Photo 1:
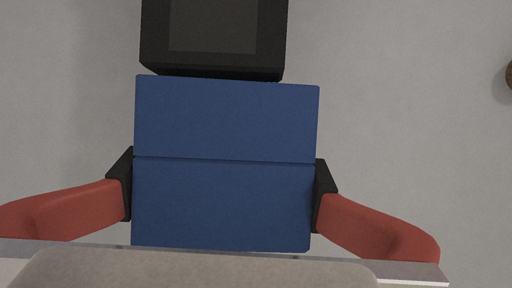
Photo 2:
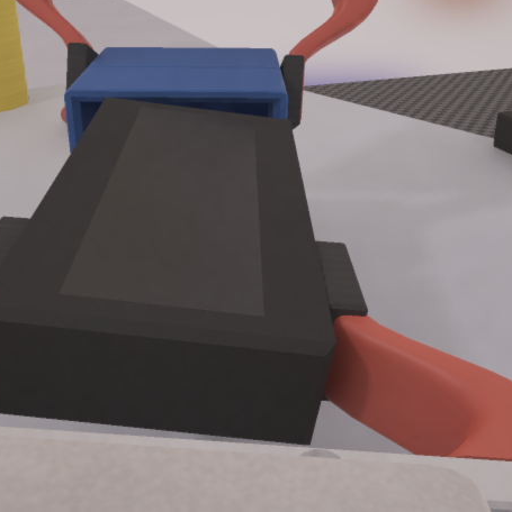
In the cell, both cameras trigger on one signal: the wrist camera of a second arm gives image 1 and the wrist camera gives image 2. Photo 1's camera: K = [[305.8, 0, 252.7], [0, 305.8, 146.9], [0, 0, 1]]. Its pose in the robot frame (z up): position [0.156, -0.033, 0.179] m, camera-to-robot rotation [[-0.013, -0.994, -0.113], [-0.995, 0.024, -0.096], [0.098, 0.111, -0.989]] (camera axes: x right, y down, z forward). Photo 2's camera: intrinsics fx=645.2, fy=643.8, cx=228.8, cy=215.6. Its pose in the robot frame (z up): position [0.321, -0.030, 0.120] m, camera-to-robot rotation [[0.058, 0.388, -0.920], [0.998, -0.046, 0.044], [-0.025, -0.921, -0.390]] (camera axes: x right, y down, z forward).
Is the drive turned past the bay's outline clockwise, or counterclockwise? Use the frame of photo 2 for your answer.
clockwise
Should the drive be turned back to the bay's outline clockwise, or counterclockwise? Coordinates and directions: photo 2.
counterclockwise
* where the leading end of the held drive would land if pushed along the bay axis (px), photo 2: (196, 137)
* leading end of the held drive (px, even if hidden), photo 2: (195, 141)
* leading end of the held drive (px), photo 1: (215, 75)
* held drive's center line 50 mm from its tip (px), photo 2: (177, 242)
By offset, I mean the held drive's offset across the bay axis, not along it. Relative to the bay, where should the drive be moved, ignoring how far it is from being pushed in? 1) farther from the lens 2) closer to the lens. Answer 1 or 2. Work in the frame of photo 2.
1
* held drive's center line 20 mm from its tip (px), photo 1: (219, 13)
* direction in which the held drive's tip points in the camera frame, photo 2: [0.02, -0.46, 0.89]
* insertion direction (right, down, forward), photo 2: [0.01, -0.44, 0.90]
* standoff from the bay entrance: 3 mm
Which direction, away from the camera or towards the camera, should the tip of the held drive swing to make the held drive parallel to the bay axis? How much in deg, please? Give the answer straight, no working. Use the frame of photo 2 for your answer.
away, 1.5 deg
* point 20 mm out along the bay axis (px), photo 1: (232, 26)
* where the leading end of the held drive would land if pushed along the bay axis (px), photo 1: (215, 84)
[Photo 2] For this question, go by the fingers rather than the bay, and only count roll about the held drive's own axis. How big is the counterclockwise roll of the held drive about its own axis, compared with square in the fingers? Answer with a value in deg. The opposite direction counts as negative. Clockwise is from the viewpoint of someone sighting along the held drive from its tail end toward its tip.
-2.3
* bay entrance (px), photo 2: (177, 145)
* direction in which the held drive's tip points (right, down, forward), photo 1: [-0.06, 1.00, 0.03]
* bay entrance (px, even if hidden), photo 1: (230, 86)
